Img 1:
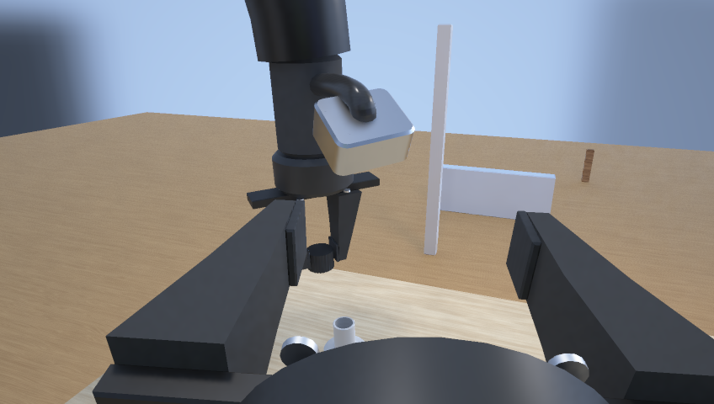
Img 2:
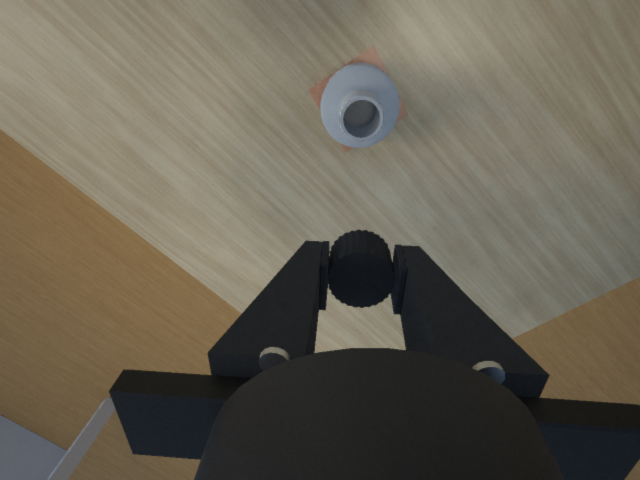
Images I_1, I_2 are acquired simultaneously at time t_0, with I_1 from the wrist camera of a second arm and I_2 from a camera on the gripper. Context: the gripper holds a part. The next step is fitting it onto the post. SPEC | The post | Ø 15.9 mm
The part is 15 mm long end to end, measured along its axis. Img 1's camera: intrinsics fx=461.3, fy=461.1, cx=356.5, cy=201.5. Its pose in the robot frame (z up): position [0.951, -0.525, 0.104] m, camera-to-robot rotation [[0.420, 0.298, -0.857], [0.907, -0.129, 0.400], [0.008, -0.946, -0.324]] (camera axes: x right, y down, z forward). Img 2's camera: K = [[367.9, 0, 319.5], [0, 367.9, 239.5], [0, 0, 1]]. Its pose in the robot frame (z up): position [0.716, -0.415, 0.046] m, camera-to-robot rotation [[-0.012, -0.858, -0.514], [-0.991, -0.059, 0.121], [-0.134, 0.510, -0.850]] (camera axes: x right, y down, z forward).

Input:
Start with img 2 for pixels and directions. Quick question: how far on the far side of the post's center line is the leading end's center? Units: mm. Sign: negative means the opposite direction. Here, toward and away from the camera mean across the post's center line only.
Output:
40.9
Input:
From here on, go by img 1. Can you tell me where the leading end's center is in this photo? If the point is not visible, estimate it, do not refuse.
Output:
[320, 266]
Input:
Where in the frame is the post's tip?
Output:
[343, 322]
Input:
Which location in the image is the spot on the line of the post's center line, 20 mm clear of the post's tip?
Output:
[342, 299]
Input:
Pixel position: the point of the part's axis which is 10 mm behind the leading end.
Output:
[320, 255]
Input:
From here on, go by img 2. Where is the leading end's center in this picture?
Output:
[359, 256]
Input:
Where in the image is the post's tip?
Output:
[361, 119]
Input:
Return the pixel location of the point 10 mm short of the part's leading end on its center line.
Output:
[360, 272]
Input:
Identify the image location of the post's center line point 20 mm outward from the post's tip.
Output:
[363, 131]
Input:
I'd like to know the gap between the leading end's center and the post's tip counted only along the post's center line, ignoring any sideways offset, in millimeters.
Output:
26.1
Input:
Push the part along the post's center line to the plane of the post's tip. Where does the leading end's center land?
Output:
[357, 223]
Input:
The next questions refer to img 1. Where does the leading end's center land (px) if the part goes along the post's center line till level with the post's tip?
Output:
[322, 294]
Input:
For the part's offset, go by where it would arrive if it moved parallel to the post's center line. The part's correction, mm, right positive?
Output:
14.4 mm
